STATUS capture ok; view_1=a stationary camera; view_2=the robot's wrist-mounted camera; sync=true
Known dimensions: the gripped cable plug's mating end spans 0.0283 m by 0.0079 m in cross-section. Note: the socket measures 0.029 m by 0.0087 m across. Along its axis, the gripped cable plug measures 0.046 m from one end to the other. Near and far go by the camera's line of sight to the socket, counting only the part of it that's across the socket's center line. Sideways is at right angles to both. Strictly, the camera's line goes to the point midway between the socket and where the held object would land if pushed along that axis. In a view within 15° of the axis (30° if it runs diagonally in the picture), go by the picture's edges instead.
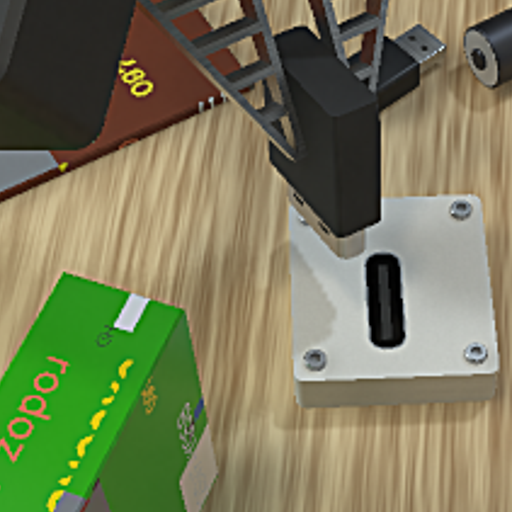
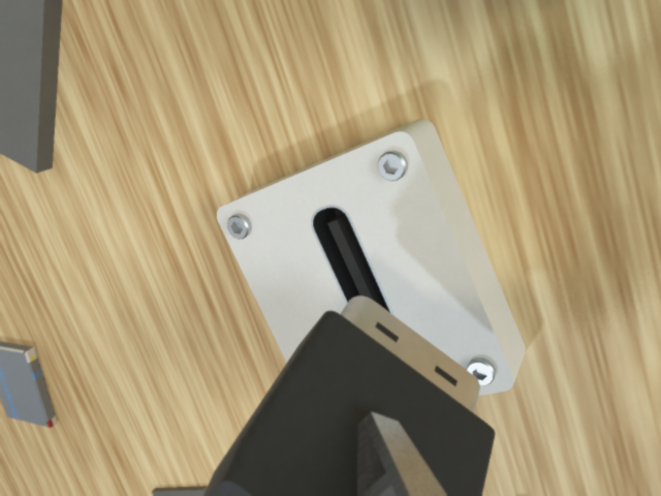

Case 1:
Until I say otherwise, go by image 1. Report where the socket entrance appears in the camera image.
(385, 299)

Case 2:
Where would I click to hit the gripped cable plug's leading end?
(326, 223)

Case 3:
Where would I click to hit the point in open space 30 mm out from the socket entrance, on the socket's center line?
(386, 225)

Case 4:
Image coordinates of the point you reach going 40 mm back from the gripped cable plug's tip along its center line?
(319, 90)

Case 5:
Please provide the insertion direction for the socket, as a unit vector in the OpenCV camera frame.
[0.00, 0.48, 0.88]

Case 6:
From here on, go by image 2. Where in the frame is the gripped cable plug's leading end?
(411, 349)

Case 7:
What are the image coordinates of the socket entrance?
(352, 272)

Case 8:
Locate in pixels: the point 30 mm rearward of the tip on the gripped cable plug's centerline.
(356, 476)

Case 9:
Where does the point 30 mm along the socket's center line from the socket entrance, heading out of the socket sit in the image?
(281, 339)

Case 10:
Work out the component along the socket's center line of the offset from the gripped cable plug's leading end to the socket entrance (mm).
15.5 mm

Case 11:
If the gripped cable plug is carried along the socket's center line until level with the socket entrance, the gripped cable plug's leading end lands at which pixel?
(436, 311)

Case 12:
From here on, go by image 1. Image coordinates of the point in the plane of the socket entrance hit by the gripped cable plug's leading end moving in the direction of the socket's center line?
(327, 260)

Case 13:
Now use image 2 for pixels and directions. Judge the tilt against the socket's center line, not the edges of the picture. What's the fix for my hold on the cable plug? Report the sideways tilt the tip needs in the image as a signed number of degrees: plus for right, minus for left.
7.6°

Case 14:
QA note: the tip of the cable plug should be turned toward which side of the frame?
Right

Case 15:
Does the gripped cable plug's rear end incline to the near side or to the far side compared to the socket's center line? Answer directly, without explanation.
far side

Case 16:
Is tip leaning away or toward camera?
toward

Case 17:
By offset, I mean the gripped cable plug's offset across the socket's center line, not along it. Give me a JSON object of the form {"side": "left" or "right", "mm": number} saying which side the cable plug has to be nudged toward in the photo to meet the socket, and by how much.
{"side": "left", "mm": 18.1}

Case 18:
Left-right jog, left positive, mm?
18.1 mm

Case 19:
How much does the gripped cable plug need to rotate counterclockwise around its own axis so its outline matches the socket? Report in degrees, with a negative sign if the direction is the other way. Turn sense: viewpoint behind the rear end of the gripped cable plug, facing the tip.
-29.3

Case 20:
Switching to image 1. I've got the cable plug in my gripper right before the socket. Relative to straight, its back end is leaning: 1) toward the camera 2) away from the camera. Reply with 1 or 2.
2
